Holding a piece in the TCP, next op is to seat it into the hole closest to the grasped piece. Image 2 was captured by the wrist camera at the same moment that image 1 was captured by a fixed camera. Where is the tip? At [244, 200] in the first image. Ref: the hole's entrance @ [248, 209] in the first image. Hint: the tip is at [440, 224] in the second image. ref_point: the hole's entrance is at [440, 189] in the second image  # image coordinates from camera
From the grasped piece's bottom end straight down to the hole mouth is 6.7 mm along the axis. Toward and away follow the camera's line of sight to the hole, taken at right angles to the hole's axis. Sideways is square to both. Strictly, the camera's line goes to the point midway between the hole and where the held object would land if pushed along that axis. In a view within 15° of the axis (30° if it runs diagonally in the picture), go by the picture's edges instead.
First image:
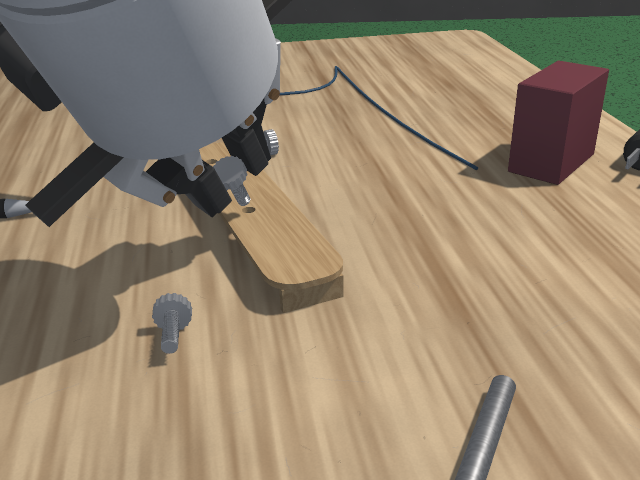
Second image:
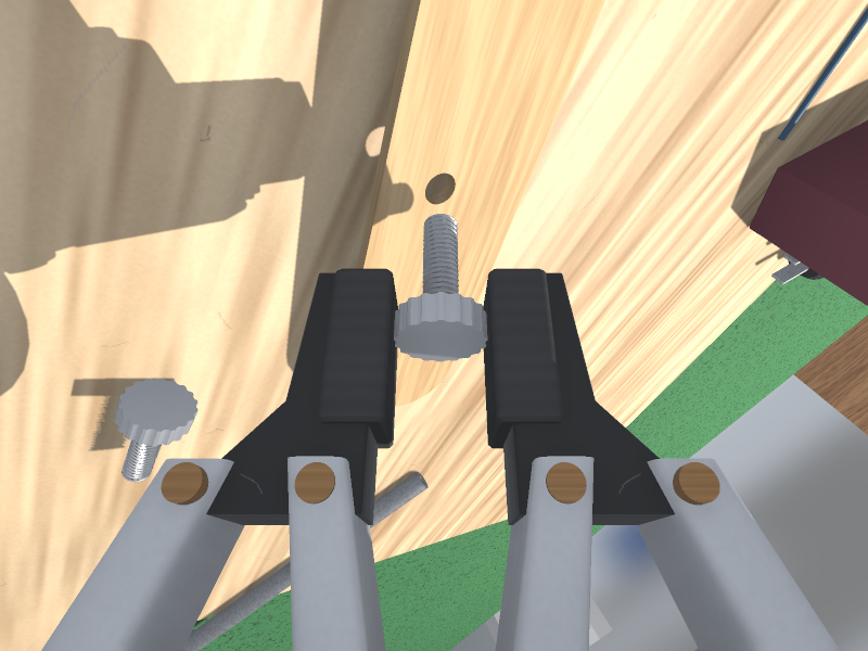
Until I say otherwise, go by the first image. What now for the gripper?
Tilt the piece's back end 14° right and 27° to the far side, pivoting on its tip. Move the piece 1.6 mm right and 3.7 mm to the far side. Then push it straight in.
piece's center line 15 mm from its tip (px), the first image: [233, 181]
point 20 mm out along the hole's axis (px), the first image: [245, 169]
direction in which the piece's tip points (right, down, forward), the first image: [0.21, 0.51, 0.83]
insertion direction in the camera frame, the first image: [0.02, 0.87, 0.50]
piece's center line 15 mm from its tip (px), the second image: [440, 297]
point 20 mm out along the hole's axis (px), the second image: [499, 252]
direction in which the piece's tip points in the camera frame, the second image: [0.00, -0.88, 0.47]
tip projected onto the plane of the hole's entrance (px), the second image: [423, 204]
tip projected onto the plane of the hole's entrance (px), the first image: [245, 214]

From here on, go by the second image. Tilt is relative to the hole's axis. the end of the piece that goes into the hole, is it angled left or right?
right
